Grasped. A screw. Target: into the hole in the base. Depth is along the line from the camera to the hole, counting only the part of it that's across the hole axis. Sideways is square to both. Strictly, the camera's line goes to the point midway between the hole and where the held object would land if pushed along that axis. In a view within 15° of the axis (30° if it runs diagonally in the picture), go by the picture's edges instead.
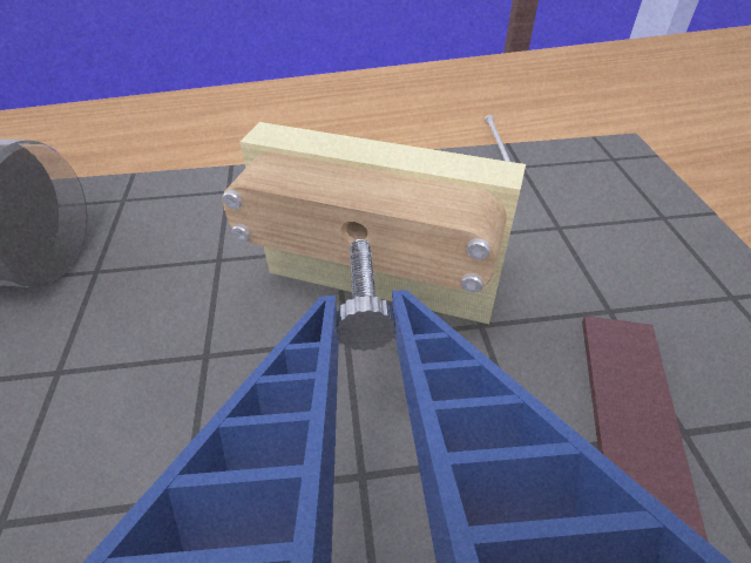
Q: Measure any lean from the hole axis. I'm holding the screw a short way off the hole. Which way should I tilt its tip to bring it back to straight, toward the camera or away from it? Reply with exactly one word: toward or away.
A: toward
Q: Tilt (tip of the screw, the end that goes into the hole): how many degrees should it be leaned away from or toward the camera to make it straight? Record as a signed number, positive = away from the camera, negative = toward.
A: -12°
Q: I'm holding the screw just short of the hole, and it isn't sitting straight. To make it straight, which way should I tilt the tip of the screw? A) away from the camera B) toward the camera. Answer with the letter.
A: B
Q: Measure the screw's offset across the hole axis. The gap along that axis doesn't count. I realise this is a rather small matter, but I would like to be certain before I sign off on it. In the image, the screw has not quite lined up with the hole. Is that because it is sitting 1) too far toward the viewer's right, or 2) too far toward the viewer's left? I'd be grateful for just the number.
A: 1
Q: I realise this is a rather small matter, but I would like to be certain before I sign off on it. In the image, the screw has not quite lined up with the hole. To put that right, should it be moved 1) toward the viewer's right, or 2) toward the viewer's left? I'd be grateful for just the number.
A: 2
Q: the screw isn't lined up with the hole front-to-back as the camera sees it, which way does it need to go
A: back, away from the camera
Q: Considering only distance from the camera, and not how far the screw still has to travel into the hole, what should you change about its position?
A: Move it farther from the camera
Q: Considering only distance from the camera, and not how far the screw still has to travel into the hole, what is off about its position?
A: It is too close to the camera
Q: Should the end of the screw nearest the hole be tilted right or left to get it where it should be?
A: right
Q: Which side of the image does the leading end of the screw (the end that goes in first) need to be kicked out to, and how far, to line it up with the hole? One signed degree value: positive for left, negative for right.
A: -19°
